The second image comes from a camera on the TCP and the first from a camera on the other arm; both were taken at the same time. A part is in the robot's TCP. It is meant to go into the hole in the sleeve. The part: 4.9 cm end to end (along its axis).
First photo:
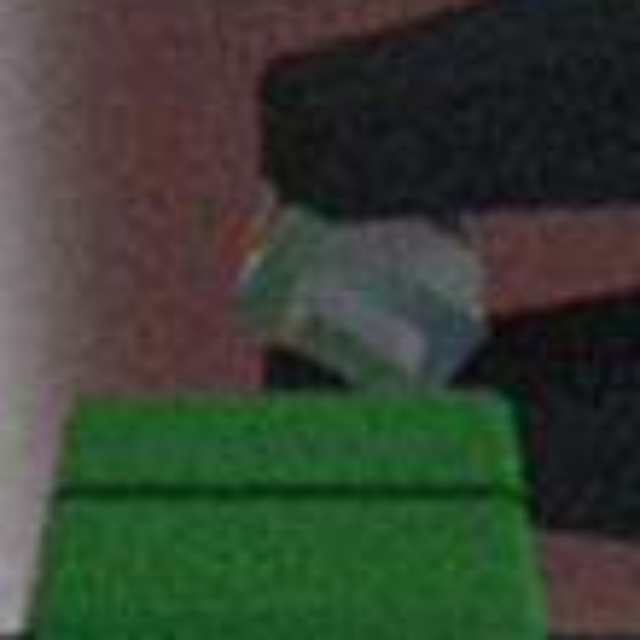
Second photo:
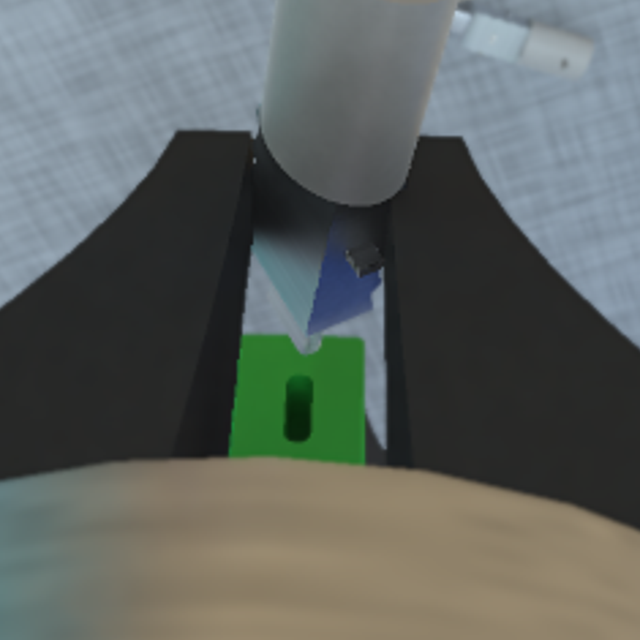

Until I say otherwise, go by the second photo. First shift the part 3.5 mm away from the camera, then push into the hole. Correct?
Not yet. Tilt the part's rear end 7° left and 3° away from the camera, pivoting on its tip. Turn it 32° clockwise, as seen from its rear end. Then make that move, and push it straight in.

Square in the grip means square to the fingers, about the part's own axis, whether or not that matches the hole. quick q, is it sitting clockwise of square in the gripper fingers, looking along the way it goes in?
no

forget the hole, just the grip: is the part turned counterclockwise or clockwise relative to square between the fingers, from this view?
counterclockwise
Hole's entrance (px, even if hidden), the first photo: [287, 532]
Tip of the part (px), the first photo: [353, 358]
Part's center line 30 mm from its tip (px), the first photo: [367, 238]
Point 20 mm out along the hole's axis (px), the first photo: [290, 369]
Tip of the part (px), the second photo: [293, 323]
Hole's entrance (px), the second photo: [298, 407]
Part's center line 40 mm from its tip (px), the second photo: [356, 32]
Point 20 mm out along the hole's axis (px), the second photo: [296, 302]
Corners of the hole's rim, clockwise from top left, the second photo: [286, 374], [313, 375], [310, 442], [282, 441]
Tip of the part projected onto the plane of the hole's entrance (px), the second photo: [295, 434]
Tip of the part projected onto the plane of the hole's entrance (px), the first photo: [360, 528]

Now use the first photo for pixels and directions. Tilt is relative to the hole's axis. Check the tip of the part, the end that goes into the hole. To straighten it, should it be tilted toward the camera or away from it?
Away from it
